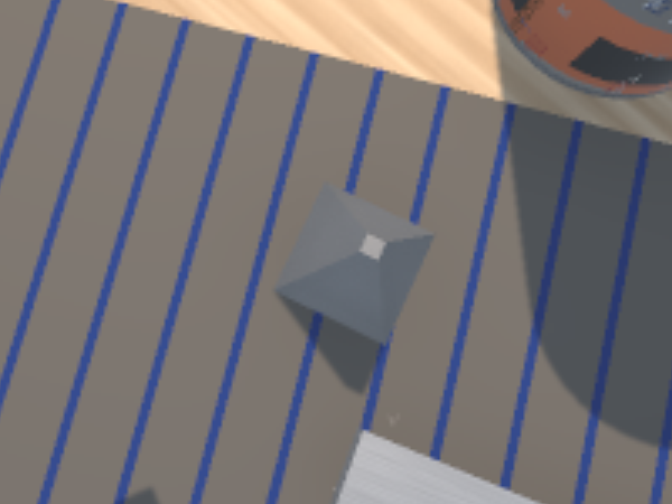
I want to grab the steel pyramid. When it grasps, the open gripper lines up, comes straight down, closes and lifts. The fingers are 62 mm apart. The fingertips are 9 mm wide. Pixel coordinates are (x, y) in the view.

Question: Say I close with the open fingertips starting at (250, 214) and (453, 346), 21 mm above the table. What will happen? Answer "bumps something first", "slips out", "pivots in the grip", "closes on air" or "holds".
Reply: holds
